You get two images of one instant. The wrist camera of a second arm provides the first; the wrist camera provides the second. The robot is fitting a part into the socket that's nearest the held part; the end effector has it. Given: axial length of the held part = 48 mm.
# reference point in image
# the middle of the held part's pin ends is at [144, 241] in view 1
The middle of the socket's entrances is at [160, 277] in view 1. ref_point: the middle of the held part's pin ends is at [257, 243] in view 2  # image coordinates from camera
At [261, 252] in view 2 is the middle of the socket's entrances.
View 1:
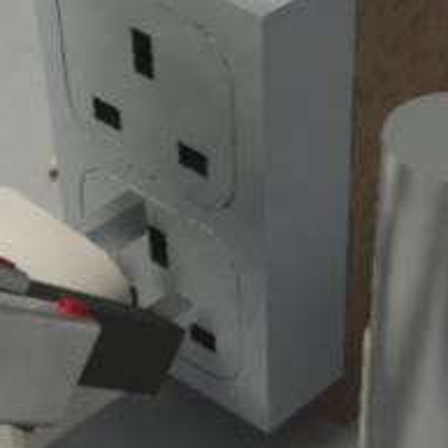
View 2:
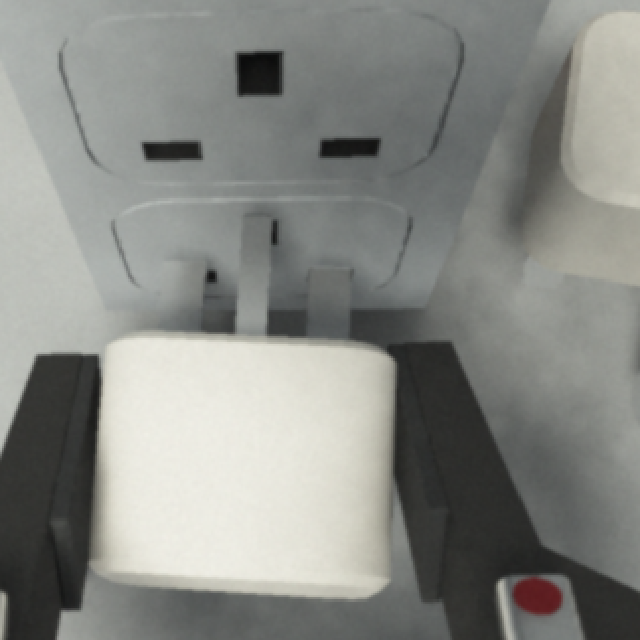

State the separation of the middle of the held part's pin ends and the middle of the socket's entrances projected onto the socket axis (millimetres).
3 mm
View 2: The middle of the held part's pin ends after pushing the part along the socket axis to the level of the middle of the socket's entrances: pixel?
[257, 224]
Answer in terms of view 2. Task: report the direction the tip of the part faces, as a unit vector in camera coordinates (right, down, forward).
[0.06, -0.97, 0.24]
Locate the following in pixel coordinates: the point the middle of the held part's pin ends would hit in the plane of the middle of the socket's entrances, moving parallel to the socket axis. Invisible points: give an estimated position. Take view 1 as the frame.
[155, 234]
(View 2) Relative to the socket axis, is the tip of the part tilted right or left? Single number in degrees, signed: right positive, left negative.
+3
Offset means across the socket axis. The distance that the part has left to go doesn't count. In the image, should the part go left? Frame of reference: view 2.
No
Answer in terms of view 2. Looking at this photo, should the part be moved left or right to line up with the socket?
It should be moved right.
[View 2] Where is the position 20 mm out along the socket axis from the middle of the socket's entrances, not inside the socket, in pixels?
[262, 378]
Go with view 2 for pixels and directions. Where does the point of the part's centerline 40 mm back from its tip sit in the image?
[241, 522]
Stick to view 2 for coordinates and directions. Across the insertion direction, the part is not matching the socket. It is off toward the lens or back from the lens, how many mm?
Toward the lens, 10 mm.
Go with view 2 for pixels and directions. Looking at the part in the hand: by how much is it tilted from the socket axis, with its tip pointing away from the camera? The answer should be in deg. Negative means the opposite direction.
-2
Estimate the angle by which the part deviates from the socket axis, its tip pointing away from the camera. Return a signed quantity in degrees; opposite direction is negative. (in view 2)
-2
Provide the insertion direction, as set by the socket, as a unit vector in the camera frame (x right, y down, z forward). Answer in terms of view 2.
[0.01, -0.96, 0.28]
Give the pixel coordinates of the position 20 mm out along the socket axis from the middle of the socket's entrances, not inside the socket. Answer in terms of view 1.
[88, 325]
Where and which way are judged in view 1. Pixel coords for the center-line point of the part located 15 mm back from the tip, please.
[85, 277]
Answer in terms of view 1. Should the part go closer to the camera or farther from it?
Farther
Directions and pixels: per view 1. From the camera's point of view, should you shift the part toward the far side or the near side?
The far side
